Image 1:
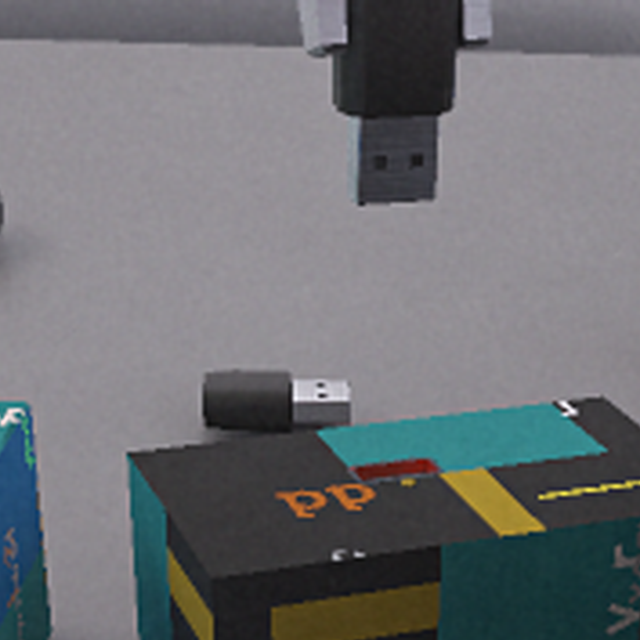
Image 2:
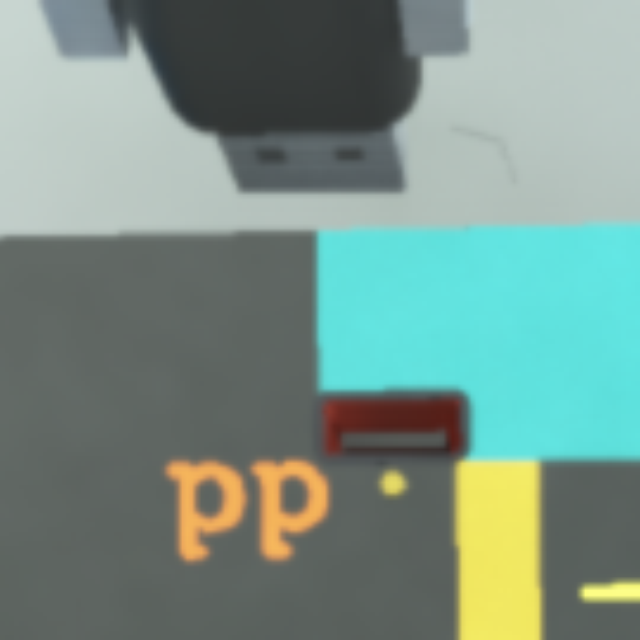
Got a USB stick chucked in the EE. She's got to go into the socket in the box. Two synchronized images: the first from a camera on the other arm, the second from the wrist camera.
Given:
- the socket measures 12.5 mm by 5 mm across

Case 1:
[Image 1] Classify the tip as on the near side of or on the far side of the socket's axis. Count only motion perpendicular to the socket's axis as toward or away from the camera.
Far side
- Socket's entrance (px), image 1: (395,470)
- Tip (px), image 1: (391,199)
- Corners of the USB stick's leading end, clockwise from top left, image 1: (346,197), (424,191), (436,200), (357,206)
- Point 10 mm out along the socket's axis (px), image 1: (397,407)
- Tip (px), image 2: (323,162)
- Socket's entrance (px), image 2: (392,427)
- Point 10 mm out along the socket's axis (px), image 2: (377,385)
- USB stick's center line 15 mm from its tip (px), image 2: (284,45)
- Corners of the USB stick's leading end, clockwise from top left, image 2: (238,131), (407,130), (408,193), (238,195)
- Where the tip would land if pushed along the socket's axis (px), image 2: (392,373)
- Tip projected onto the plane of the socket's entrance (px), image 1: (384,457)
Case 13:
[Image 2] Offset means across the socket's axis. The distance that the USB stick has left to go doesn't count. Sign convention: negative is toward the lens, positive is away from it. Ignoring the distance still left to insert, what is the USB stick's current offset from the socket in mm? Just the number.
4.6
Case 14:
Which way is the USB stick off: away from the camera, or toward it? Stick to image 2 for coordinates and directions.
away
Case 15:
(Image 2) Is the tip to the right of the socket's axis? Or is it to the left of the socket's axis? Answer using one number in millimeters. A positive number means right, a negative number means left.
+1.6
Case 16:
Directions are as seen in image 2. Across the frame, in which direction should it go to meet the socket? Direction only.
left
